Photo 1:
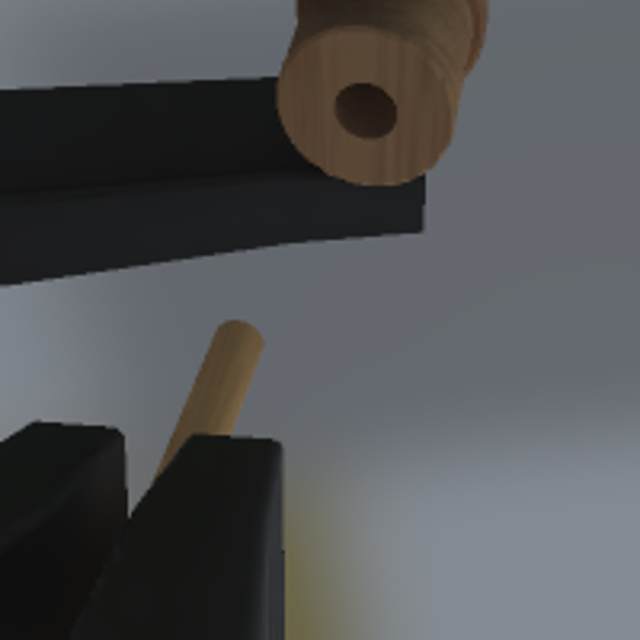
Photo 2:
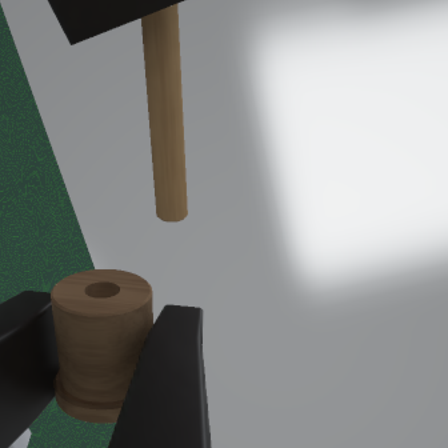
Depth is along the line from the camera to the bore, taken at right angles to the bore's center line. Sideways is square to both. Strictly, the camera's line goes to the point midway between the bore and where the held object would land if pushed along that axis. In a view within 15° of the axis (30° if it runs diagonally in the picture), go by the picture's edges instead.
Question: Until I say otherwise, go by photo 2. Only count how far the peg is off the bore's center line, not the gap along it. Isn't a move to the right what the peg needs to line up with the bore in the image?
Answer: No
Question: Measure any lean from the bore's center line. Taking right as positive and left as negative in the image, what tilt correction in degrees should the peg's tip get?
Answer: -3°
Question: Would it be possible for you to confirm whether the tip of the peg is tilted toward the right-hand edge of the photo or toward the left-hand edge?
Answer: It is tilted toward the right-hand edge.
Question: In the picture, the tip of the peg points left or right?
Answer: right
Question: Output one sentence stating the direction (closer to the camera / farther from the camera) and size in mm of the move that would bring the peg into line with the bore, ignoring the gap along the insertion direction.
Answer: Move it 13.2 mm farther from the camera.
